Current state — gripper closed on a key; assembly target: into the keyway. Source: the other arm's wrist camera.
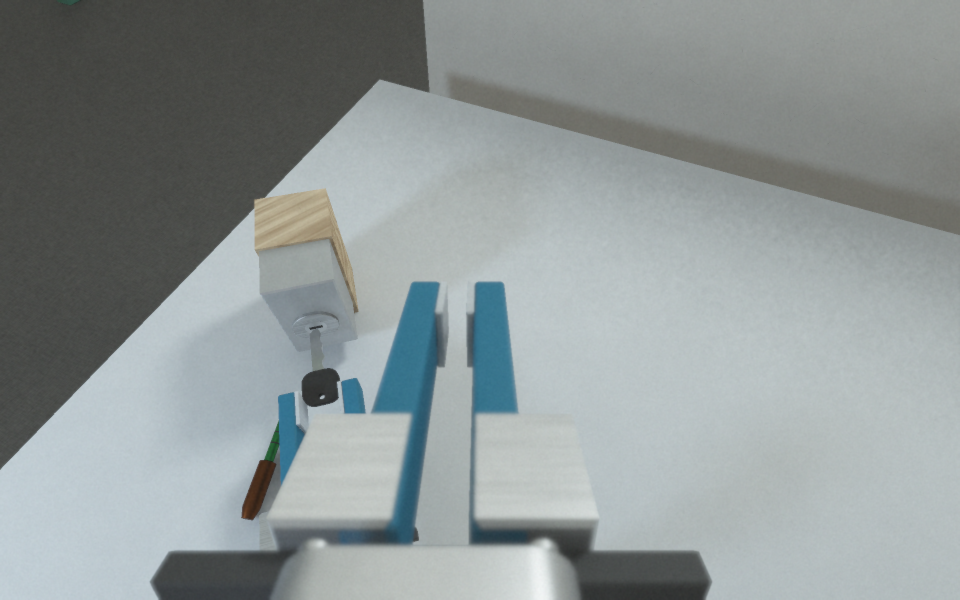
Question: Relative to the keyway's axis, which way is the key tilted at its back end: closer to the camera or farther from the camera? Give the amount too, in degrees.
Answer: 0.0 degrees

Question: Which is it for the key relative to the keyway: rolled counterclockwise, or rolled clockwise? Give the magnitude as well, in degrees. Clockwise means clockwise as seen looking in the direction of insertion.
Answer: Hard to tell from this view: somewhere between 21.0 degrees clockwise and 14.0 degrees counterclockwise. I'd look again from closer, or from another side.

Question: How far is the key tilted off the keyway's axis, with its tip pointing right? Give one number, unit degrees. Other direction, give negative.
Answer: -0.1

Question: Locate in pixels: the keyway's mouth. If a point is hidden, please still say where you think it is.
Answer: (316,327)

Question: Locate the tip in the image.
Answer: (316,330)

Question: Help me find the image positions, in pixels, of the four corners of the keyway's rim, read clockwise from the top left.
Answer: (308,327), (322,324), (323,327), (310,329)

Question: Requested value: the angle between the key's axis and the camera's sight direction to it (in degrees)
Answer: 57.2

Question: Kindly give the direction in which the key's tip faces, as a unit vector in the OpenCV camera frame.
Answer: [-0.26, -0.80, 0.53]

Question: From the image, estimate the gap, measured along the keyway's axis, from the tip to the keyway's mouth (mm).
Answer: 2.3

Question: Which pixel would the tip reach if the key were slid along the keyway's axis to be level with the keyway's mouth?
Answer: (316,327)
